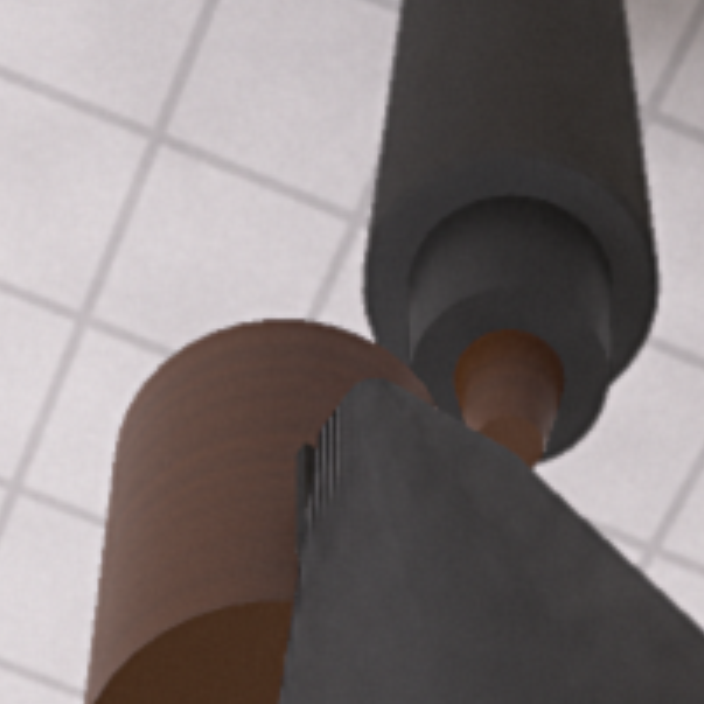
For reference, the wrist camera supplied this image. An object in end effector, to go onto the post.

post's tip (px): [508, 447]
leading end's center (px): [282, 470]
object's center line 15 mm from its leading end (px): [283, 609]
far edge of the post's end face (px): [505, 478]
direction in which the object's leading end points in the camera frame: [0.00, -0.48, 0.88]
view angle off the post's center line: 27 degrees
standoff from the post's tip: 28.5 mm
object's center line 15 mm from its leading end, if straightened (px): [257, 606]
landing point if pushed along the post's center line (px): [318, 273]
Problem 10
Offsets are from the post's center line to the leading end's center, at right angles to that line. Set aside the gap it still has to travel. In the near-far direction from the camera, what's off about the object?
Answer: It's too near the camera.
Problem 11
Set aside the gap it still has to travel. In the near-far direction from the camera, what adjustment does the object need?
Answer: Move it farther from the camera.
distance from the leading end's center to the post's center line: 17.8 mm
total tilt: 5 degrees
